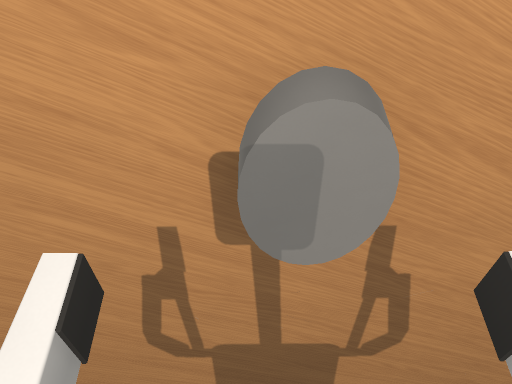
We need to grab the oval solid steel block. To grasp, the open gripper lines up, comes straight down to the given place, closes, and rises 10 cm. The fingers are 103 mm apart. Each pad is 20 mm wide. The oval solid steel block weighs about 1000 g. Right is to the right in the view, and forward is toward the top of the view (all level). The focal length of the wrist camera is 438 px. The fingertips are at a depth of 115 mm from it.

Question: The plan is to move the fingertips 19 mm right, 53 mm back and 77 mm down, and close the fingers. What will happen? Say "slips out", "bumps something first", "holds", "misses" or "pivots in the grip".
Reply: holds

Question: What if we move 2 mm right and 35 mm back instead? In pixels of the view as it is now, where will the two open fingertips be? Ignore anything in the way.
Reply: (130, 328) and (448, 327)
